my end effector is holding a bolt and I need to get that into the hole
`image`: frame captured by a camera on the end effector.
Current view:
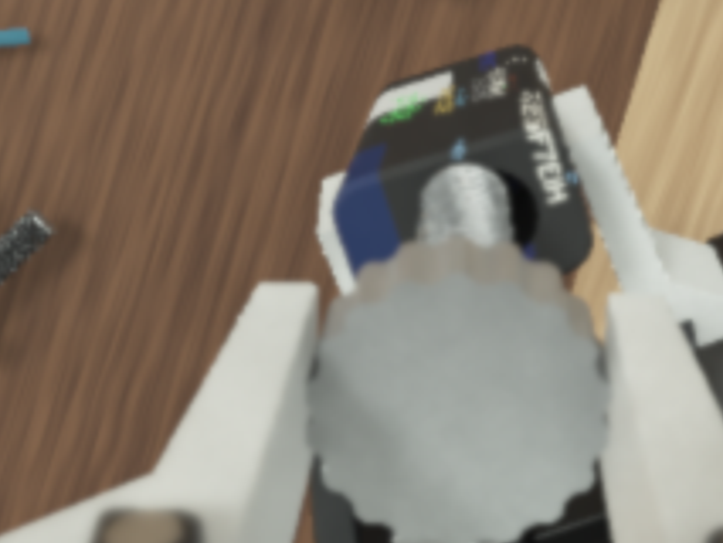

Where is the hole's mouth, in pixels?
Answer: [490, 216]
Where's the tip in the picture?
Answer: [464, 204]
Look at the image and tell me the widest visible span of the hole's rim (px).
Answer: 97 px
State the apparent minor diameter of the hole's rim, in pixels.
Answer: 93 px
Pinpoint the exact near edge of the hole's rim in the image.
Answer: [491, 169]
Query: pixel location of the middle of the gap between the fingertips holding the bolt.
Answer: [459, 367]
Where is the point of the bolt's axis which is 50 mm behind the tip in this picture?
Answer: [458, 411]
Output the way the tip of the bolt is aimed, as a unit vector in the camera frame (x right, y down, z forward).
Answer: [0.00, -0.26, 0.96]
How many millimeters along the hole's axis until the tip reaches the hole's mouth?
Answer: 4.1 mm
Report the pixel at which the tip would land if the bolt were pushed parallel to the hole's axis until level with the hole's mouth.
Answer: [465, 195]
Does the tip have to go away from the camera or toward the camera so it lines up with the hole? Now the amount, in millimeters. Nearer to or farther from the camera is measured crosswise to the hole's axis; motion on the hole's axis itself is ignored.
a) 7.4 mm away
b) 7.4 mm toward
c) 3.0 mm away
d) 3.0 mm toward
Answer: c
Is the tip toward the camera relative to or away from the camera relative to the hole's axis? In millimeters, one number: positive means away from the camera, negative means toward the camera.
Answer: -3.0
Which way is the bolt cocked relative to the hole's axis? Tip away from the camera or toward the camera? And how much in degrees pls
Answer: toward, 5.3°
